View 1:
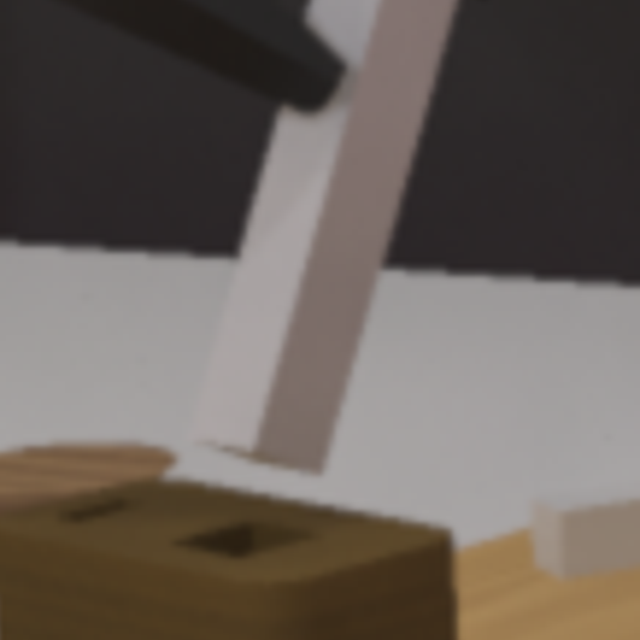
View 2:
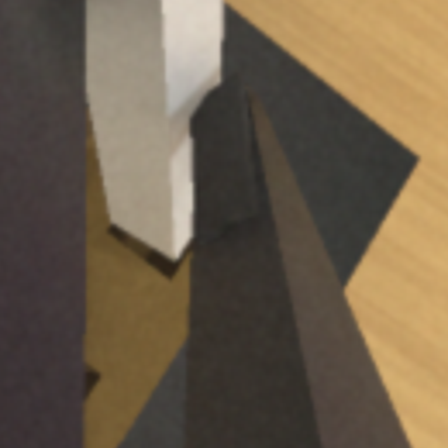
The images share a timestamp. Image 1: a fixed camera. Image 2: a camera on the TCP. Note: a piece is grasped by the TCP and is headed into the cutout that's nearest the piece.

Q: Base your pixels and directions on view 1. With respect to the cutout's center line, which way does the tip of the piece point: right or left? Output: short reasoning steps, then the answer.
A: Tip at (255, 457)
50 mm back along its center line: (373, 37)
If it were straight, that would be at (225, 18)
The difference has a component of 148.6 px right
At about 8.86 px/mm, that's 148.6 / 8.86 = 16.8 mm
Its rear end leans asin(16.8 / 50) = 20° that way, so its tip points left
Answer: Left
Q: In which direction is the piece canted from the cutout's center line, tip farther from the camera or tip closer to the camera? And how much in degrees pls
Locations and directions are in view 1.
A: Closer, 16°
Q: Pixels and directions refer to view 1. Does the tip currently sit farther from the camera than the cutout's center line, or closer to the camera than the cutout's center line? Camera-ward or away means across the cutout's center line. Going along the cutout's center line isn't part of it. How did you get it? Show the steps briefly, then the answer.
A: View 1: tip at (255, 457), cutout at (244, 539)
View 2: tip at (163, 210), cutout at (160, 222)
Let g be the gap along the axis, d the offset away from view 1's camera, and s the offset to the right in view 1
s ≈ 1.8 mm
In view 1 it looks 9.3 mm out along the axis: 0.97 g + 0.23 d = 9.3
In view 2 it looks 0.8 mm out along the axis: 0.34 g - 0.94 d - 0.02 s = 0.8
Solving: g = 9.0 mm, d = 2.4 mm
Answer: Farther
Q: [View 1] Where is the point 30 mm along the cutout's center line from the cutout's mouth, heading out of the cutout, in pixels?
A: (227, 281)
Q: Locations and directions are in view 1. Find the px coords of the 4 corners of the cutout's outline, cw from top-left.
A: (166, 543), (250, 521), (324, 535), (239, 558)
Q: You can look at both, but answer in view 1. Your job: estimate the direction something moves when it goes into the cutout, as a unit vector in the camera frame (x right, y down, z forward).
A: [0.08, 0.95, 0.29]
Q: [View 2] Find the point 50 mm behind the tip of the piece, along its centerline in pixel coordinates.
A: (152, 57)
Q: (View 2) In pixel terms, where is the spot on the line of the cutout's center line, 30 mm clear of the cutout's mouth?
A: (234, 205)
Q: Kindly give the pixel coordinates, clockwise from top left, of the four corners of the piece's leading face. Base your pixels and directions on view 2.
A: (151, 161), (215, 198), (175, 260), (110, 221)
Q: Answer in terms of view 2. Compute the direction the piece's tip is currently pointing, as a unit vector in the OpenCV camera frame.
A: [0.06, 0.47, 0.88]
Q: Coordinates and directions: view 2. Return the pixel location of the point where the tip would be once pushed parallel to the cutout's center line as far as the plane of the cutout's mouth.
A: (144, 215)
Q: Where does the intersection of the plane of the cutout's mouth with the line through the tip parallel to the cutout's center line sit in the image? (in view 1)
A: (260, 533)
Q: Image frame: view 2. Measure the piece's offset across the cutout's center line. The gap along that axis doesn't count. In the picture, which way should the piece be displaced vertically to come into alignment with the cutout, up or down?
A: Down
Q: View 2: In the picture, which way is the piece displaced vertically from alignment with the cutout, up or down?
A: Up
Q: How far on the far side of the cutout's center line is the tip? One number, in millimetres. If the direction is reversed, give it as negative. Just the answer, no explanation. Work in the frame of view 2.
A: -2.4
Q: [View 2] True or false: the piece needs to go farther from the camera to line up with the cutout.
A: True
